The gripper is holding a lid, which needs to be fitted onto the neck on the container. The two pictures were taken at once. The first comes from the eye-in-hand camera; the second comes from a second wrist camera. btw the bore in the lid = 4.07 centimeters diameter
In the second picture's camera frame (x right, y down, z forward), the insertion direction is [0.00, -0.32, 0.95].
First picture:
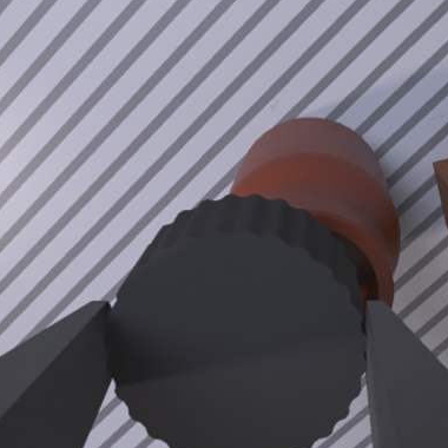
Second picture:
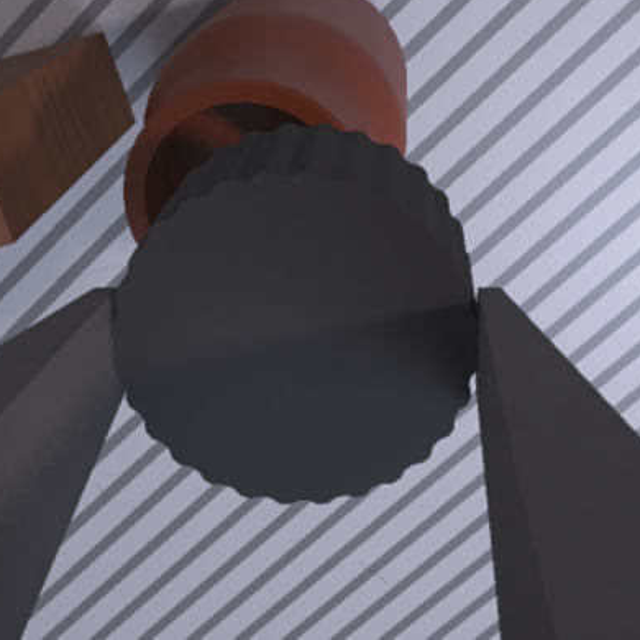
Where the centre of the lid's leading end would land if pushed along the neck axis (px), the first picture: (254, 272)
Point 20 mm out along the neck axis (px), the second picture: (225, 248)
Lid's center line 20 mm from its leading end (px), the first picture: (237, 349)
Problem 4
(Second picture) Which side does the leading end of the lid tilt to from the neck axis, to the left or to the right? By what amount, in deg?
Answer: 0.0°
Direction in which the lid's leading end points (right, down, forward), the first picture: [0.00, -0.32, 0.95]
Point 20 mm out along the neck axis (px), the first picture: (305, 334)
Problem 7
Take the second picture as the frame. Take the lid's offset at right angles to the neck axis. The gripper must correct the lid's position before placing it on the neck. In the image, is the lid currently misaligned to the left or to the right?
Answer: To the right
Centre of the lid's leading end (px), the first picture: (247, 302)
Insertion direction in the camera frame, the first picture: [0.00, -0.32, 0.95]
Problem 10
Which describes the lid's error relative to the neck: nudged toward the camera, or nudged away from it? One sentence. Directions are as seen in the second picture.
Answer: It's nudged away from the camera.
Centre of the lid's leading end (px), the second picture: (312, 276)
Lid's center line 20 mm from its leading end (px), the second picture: (297, 339)
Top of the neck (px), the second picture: (247, 202)
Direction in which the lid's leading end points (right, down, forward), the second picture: [0.00, -0.32, 0.95]
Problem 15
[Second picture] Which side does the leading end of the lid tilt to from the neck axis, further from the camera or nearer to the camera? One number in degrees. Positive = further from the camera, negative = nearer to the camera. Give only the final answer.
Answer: 0.0
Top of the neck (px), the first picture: (307, 294)
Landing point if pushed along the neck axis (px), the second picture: (321, 234)
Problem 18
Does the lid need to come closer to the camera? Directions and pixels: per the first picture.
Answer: No.
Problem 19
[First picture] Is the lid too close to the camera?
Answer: Yes.
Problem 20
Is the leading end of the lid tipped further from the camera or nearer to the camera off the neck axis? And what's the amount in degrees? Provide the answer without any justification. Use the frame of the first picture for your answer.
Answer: 0.0°
